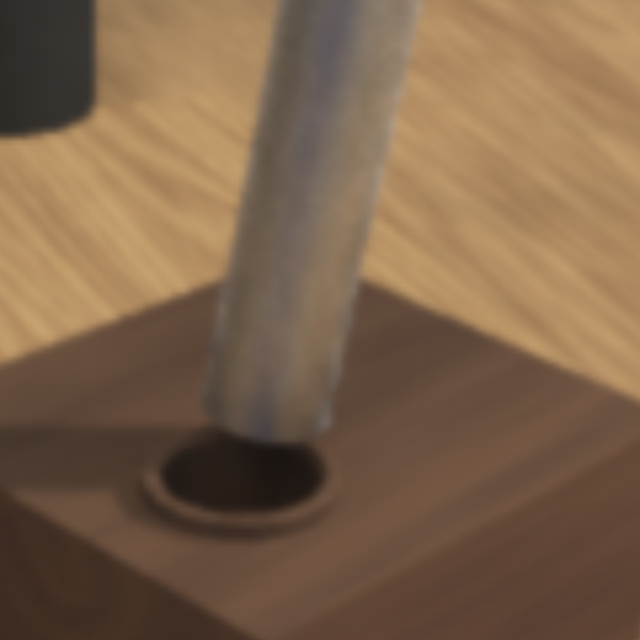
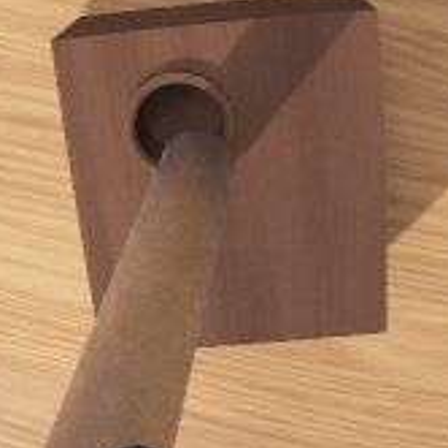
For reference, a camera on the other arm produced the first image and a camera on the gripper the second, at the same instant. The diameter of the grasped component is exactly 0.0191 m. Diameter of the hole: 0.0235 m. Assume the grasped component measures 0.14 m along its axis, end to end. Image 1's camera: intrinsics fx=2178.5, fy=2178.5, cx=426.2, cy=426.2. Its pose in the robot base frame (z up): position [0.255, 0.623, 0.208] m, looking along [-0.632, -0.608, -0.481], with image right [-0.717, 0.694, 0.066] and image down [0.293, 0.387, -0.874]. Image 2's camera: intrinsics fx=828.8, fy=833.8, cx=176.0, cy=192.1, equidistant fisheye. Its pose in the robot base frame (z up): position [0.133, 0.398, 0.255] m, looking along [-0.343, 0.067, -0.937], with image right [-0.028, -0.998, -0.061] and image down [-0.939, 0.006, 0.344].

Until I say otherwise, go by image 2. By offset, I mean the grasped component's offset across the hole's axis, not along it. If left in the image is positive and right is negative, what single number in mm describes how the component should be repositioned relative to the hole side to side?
+6.4 mm
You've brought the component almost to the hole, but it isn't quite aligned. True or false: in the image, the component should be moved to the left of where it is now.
True
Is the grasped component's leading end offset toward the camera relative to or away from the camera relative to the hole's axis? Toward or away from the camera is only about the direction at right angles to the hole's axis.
Away
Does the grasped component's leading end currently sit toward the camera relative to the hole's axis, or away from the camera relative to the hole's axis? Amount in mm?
Away, 7.5 mm
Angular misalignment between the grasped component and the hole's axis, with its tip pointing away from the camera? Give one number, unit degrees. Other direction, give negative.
-7.6
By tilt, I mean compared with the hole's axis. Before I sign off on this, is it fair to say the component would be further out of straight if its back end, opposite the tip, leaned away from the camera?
Yes
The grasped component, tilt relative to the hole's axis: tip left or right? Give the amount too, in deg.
Right, 4.3°
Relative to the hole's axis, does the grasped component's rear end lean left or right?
Left
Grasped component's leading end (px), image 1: [264, 410]
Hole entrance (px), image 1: [240, 469]
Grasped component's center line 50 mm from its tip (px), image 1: [329, 99]
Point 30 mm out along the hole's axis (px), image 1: [246, 285]
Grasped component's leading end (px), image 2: [198, 164]
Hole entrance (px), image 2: [179, 127]
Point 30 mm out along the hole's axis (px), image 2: [171, 163]
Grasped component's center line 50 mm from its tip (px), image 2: [166, 268]
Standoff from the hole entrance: 5.0 mm
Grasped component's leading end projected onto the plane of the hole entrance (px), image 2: [198, 158]
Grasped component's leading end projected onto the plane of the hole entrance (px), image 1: [263, 439]
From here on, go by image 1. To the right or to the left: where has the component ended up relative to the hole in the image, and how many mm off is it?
To the right, 3.2 mm
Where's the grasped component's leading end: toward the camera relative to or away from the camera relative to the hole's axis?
Away
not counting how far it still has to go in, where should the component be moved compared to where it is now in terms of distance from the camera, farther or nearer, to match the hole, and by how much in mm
nearer, 9.3 mm
